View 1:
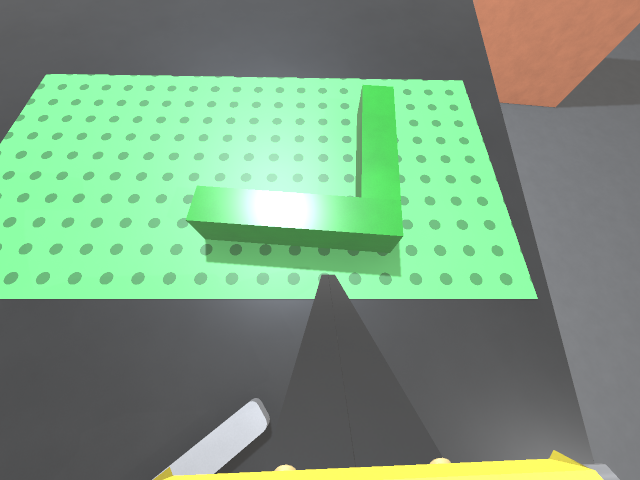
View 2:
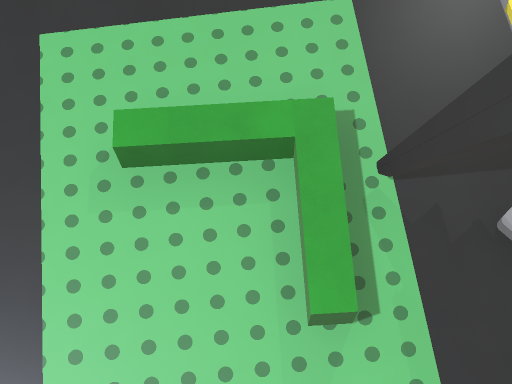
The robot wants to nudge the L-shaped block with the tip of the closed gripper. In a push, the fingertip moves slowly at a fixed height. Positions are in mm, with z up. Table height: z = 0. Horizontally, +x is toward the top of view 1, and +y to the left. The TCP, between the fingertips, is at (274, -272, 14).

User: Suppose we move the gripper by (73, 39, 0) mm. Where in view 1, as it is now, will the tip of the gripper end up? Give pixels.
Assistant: (279, 192)

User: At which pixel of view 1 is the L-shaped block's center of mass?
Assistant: (335, 186)

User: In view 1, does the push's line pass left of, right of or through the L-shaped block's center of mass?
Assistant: Left of it

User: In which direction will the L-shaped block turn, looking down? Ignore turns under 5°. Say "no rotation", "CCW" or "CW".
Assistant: CW

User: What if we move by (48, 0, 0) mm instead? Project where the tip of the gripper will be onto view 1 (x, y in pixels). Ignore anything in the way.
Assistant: (327, 220)

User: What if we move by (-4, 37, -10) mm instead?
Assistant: (276, 288)

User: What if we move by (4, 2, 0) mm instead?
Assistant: (325, 274)

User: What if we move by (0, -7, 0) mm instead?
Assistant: (338, 280)
